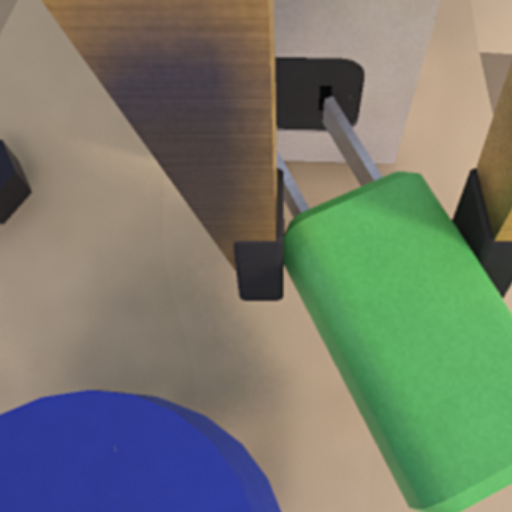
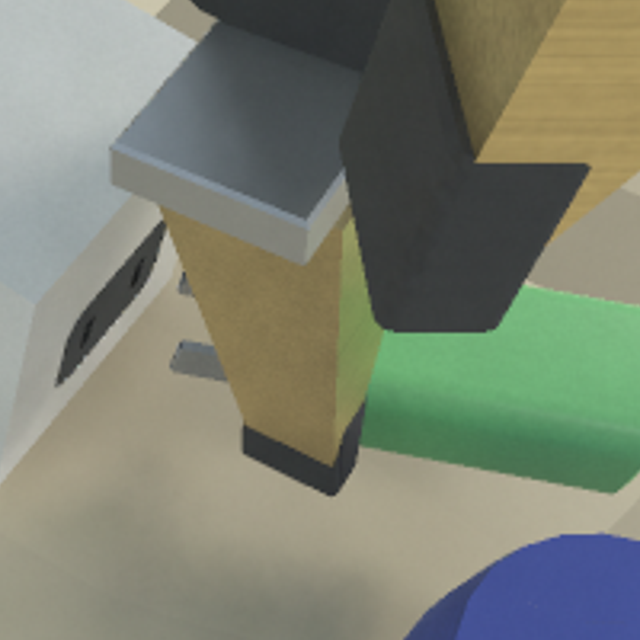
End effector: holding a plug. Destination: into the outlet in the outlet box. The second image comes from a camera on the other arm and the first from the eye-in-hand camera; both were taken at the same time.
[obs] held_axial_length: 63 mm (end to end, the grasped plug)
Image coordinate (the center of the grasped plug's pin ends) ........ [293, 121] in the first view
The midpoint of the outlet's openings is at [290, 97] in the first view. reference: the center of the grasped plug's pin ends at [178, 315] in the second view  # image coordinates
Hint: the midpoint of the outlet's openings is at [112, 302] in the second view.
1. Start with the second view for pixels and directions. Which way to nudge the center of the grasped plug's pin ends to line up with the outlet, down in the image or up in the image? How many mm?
down, 4 mm

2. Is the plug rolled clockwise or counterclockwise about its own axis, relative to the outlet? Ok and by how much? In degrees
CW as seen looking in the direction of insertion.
clockwise, 1°

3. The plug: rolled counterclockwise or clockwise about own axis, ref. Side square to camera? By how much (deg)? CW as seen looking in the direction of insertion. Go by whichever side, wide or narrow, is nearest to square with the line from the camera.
clockwise, 33°

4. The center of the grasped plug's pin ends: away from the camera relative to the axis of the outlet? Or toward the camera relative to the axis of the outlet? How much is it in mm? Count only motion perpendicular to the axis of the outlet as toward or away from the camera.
toward, 4 mm

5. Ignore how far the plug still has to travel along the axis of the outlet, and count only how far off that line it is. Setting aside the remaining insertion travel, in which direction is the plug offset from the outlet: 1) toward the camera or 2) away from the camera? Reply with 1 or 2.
1

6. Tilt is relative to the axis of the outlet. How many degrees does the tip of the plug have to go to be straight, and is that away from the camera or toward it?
17°, away from the camera
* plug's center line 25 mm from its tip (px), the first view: [363, 244]
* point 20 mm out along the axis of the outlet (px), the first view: [286, 193]
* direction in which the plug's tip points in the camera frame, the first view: [-0.43, -0.84, 0.33]
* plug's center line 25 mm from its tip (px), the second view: [359, 350]
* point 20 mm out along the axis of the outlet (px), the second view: [232, 381]
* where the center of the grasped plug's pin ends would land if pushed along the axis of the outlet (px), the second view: [121, 278]
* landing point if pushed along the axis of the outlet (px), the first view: [294, 77]
